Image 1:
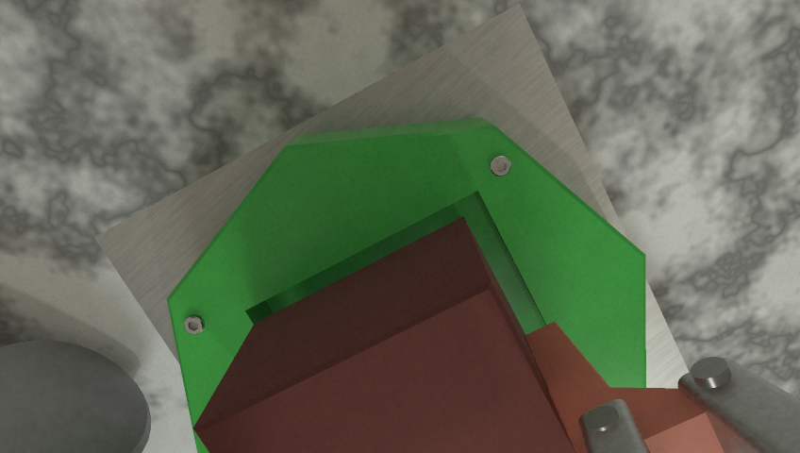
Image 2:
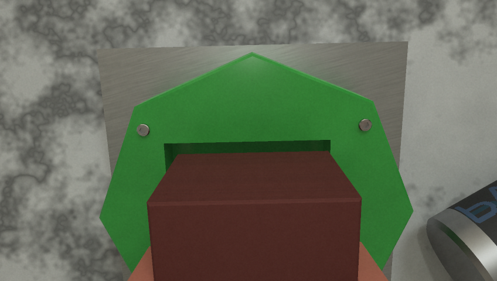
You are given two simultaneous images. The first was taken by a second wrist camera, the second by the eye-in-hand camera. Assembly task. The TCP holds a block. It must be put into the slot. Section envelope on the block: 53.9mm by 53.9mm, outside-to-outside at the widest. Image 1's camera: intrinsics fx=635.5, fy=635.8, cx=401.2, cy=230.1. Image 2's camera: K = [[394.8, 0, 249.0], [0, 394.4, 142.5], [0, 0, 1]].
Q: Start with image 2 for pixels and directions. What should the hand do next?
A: It's lined up and straight, so push it straight in.
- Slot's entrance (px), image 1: (420, 360)
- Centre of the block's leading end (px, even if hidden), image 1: (412, 366)
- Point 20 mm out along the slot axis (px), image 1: (422, 403)
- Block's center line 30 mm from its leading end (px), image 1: (414, 438)
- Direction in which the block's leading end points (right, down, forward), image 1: [0.00, -0.25, 0.97]
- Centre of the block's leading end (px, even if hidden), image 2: (254, 220)
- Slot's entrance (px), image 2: (249, 218)
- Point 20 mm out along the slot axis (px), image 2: (248, 244)
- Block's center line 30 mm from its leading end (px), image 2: (255, 263)
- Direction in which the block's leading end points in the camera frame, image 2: [0.00, -0.25, 0.97]
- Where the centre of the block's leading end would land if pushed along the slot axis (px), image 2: (254, 218)
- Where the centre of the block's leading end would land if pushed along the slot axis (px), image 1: (412, 363)
